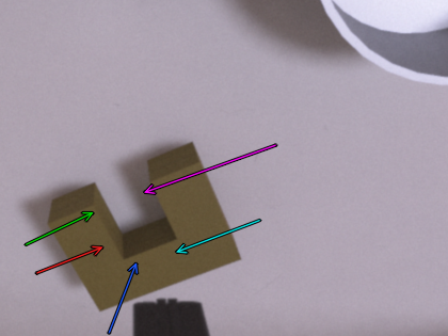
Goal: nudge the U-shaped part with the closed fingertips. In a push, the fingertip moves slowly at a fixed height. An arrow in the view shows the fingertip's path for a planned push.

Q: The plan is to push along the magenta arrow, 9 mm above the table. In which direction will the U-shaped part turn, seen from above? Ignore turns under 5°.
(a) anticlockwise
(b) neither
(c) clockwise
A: a
